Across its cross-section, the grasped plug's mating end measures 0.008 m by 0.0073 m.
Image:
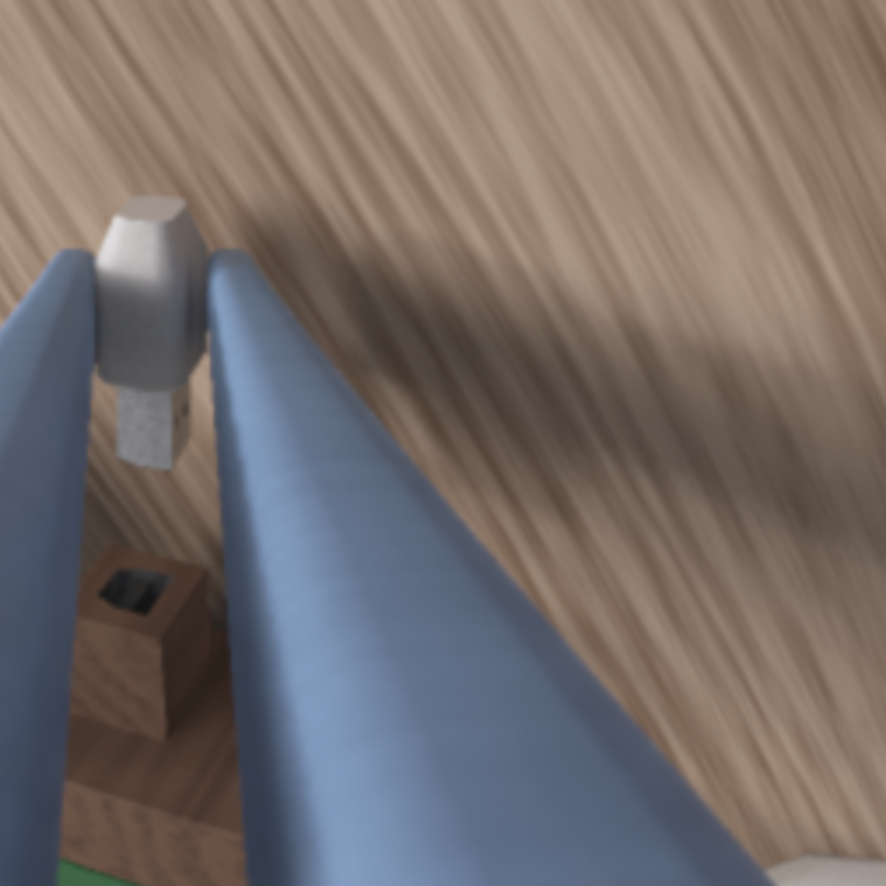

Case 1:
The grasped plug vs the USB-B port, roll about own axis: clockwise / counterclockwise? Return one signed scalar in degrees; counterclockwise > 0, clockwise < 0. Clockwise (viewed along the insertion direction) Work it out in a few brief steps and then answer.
Across its tip, its midline runs from (124, 447) to (181, 456)
Matched to the USB-B port, that would run from (126, 445) to (179, 458)
So it's rolled about 8° counterclockwise
Final answer: 8
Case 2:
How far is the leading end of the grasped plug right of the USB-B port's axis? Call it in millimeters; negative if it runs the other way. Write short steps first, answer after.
Tip at (153, 452), USB-B port at (133, 589)
Gap along the axis ≈ 22.6 mm
Pushed straight in, it lands at (162, 589)
Its miss has a component of 28.5 px right
Scale that way ≈ 7.51 px/mm
Offset = 28.5 / 7.51 = 3.8 mm
Final answer: 3.8
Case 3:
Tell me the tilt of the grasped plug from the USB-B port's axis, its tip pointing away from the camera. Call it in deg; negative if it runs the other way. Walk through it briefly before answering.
Tip at (153, 452)
30 mm back along its center line: (151, 223)
If it were straight, that would be at (138, 232)
The difference has a component of 8.8 px away from the camera
At about 3.66 px/mm, that's 8.8 / 3.66 = 2.4 mm
Its tail end leans asin(2.4 / 30) = 5° that way, so its tip points towards the camera
Final answer: -5
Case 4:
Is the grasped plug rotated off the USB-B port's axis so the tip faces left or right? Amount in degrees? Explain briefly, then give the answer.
Tip at (153, 452)
30 mm back along its center line: (151, 223)
If it were straight, that would be at (138, 232)
The difference has a component of 13.9 px right
At about 8.78 px/mm, that's 13.9 / 8.78 = 1.6 mm
Its tail end leans asin(1.6 / 30) = 3° that way, so its tip points left
Final answer: 3° left
